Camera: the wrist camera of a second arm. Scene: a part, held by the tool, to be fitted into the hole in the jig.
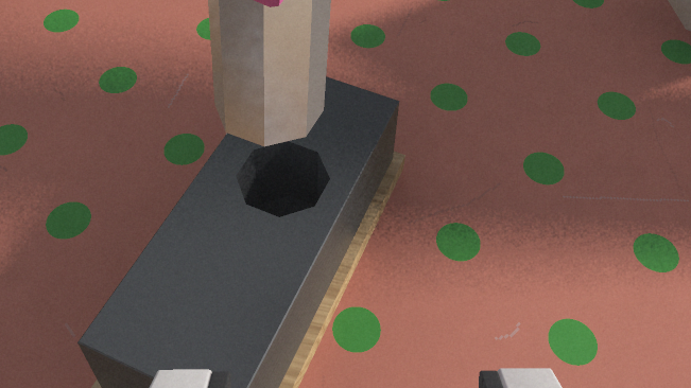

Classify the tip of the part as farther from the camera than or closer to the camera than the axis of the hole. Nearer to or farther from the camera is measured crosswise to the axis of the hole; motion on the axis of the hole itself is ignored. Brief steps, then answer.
Tip at [269, 107], hole at [283, 177]
Gap along the axis ≈ 46.1 mm
Pushed straight in, it lands at [279, 240]
Its miss has a component of 62.7 px closer to the camera
Scale that way ≈ 3.53 px/mm
Offset = 62.7 / 3.53 = 17.8 mm
Answer: Closer

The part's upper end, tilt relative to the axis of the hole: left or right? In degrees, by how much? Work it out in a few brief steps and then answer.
Tip at [269, 107]
20 mm back along its center line: [269, 20]
If it were straight, that would be at [263, 26]
The difference has a component of 6.2 px right
At about 6.05 px/mm, that's 6.2 / 6.05 = 1.0 mm
Its upper end leans asin(1.0 / 20) = 3° that way, so its tip points left
Answer: Right, 3°

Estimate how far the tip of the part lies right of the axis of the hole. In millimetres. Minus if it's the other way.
-1.9

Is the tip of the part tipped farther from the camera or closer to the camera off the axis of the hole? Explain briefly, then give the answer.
Tip at [269, 107]
20 mm back along its center line: [269, 20]
If it were straight, that would be at [263, 26]
The difference has a component of 6.6 px farther from the camera
At about 4.04 px/mm, that's 6.6 / 4.04 = 1.6 mm
Its upper end leans asin(1.6 / 20) = 5° that way, so its tip points closer to the camera
Answer: Closer

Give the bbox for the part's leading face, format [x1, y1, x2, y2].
[216, 73, 321, 144]
